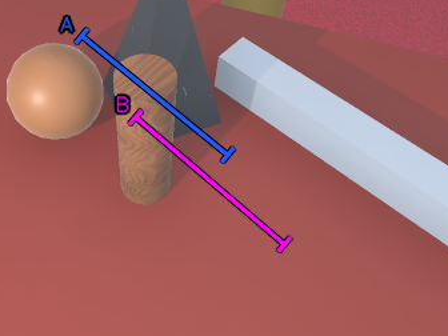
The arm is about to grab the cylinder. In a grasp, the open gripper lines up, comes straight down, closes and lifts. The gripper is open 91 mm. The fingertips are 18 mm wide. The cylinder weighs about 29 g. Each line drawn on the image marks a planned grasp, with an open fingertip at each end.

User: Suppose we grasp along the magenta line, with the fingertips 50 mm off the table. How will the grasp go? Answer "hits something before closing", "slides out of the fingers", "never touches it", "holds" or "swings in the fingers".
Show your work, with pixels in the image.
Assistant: Open fingertips: [135, 117] and [284, 244]
Way in: a finger hits the cylinder at [133, 56].
Answer: hits something before closing
